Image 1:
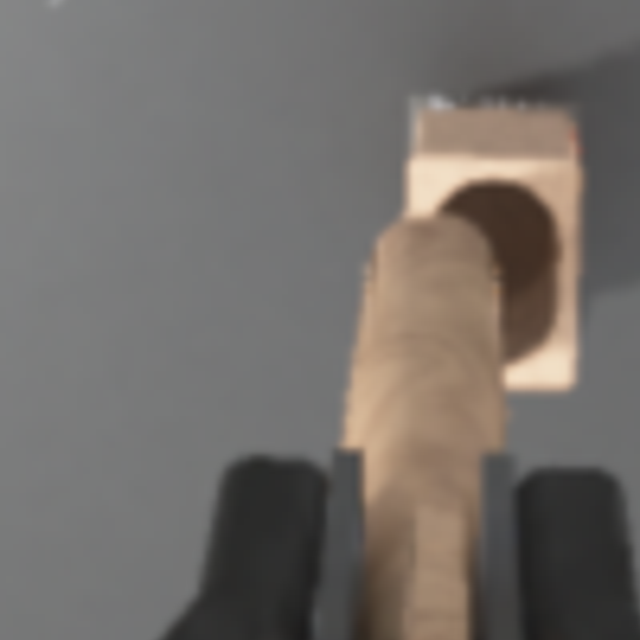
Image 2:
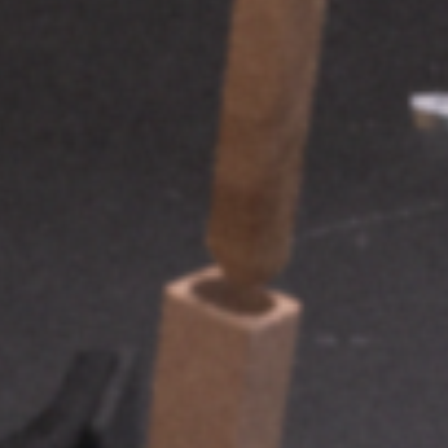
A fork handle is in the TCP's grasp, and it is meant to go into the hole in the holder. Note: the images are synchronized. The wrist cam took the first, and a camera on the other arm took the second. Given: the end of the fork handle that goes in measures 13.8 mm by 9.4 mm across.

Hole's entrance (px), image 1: [491, 273]
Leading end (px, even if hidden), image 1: [428, 296]
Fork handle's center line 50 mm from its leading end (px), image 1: [424, 419]
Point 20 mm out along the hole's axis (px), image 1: [491, 315]
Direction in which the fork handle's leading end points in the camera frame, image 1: [0.02, -0.12, 0.99]
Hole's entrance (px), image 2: [232, 296]
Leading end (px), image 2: [244, 274]
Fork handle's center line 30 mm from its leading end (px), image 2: [267, 93]
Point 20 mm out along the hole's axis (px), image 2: [248, 175]
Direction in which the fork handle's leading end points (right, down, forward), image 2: [-0.13, 0.91, 0.40]
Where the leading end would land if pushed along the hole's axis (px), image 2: [243, 284]
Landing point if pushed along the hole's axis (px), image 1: [429, 292]

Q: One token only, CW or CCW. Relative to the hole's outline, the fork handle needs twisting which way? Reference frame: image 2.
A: CCW

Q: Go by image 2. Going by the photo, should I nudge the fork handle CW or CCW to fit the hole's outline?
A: Nudge it 5° CCW.

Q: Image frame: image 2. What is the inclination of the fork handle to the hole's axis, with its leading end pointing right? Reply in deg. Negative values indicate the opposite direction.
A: 0

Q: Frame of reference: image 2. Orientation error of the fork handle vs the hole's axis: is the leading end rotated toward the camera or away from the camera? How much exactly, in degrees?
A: Away, 1°

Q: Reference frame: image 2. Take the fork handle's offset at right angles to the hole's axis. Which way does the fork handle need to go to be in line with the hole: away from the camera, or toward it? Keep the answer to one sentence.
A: It needs to go toward the camera.

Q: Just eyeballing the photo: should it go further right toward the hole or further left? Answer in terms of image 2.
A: It should go further left.

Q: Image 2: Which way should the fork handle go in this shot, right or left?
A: It should go left.

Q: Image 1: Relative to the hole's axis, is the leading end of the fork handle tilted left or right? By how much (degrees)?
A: Left, 1°

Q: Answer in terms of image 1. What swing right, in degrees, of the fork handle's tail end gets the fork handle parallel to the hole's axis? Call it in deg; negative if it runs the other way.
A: -1

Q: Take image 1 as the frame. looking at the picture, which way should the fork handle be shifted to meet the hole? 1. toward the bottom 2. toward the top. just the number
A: 2

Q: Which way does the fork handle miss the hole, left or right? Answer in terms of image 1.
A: left

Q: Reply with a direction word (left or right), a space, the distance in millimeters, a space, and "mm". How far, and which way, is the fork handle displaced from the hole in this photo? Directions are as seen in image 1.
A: left 5 mm
